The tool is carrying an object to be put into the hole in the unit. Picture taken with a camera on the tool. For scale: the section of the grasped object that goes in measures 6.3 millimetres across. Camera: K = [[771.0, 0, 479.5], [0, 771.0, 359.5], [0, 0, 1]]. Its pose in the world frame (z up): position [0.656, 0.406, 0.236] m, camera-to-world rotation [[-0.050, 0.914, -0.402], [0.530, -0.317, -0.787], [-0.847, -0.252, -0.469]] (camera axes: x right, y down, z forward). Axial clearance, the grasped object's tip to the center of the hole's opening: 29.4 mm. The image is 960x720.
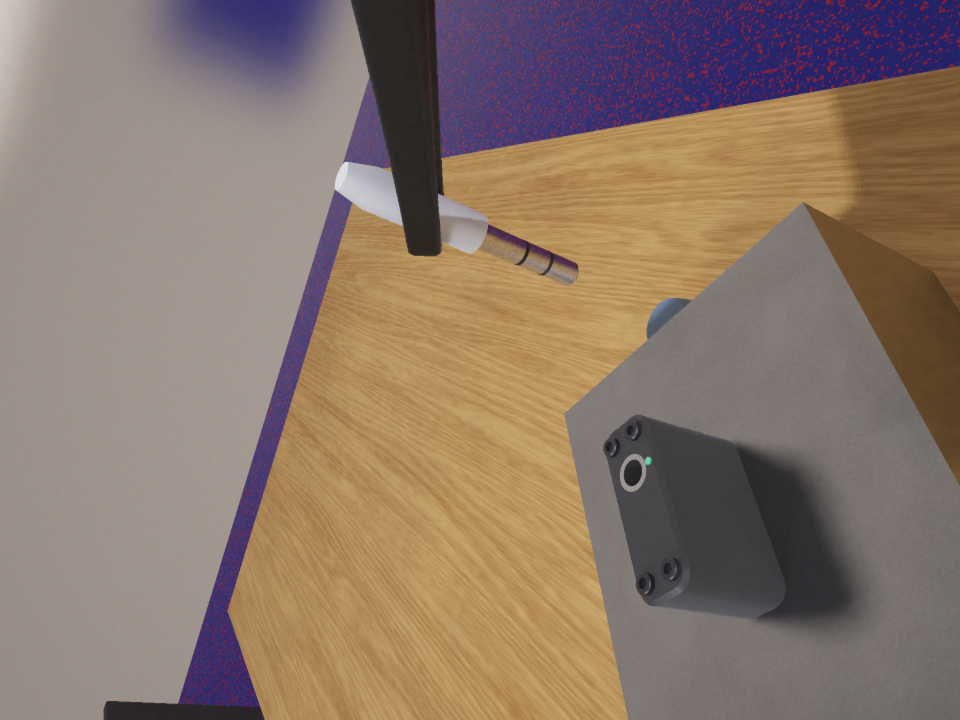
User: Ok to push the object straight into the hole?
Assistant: No. Tilt the object's back end 2 degrees farther from the camera, pivoting on its tip. Shift the object 44.1 mm down in the image and 10.7 mm closer to the camera. Then slide it straight in.

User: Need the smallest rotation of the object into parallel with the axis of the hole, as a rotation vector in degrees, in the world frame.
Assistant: [3, 0, 0]

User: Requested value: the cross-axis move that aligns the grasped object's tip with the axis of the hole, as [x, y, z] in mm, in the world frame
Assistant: [43.8, -12.0, 0.0]

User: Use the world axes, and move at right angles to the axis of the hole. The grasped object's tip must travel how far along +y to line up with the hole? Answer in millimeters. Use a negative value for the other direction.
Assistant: -12.0

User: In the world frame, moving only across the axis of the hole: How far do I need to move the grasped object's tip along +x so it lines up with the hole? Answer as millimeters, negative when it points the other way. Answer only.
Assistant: 43.8

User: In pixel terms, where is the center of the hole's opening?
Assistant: (632, 472)

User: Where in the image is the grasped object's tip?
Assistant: (573, 275)

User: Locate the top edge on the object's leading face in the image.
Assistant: (575, 266)

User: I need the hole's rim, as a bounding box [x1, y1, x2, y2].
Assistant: [623, 459, 642, 486]

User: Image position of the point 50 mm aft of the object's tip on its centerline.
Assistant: (402, 202)

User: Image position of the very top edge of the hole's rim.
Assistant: (637, 459)

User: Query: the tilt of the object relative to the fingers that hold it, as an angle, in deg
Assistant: 55 degrees

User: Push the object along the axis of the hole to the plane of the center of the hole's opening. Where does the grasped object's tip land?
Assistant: (658, 307)

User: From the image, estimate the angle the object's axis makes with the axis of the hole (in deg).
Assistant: 3 degrees
